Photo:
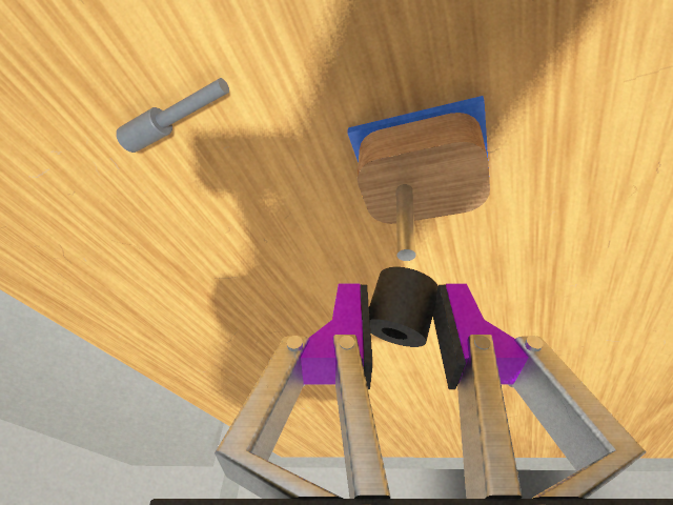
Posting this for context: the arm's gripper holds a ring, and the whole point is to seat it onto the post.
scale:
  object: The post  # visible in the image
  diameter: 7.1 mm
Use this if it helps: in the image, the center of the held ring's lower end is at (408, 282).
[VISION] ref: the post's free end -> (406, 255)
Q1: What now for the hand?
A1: Tilt the ring's tail end 16° right and 8° toward the camera, pivoting on its leading end. Then guide it straight on.
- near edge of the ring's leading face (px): (407, 267)
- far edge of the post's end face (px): (406, 261)
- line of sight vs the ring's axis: 64°
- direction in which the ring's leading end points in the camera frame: [0.32, -0.84, 0.45]
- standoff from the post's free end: 11.9 mm
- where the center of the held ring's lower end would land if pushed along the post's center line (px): (408, 256)
